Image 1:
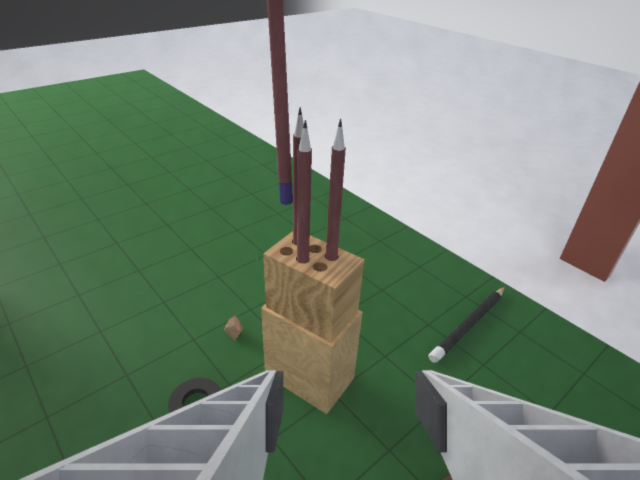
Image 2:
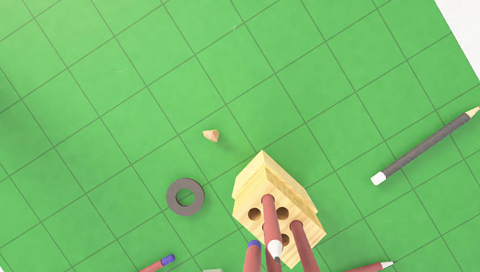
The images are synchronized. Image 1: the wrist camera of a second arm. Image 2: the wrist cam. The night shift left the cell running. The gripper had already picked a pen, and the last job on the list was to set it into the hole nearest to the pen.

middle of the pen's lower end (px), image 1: x=286, y=203
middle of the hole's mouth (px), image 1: x=286, y=251
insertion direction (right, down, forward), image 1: [-0.04, 0.80, 0.60]
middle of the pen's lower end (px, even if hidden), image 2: x=254, y=246
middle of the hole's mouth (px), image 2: x=254, y=214
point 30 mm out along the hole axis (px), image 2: x=254, y=231
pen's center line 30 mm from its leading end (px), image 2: x=252, y=262
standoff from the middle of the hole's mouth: 38.9 mm
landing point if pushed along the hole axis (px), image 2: x=254, y=221
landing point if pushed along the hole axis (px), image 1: x=287, y=256

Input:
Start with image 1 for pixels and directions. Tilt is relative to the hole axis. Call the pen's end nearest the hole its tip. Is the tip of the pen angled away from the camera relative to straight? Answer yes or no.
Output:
no

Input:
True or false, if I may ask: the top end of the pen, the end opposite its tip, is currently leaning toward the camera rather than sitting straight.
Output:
False

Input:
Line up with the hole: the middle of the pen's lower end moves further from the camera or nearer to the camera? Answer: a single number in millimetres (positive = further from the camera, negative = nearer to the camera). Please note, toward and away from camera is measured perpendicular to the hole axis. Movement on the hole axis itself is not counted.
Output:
+5.1

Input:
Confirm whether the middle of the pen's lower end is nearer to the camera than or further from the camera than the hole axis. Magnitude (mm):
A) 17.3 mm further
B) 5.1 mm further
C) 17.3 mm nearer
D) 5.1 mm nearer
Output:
D

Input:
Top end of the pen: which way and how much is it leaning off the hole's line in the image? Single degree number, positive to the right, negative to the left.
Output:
-2°

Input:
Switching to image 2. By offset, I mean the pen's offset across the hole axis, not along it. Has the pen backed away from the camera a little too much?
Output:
Yes
